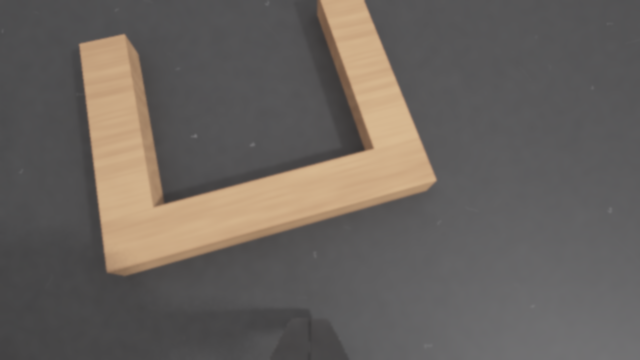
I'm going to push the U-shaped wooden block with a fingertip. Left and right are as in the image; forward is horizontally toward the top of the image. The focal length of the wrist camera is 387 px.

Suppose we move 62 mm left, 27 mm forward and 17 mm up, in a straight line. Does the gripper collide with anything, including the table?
No
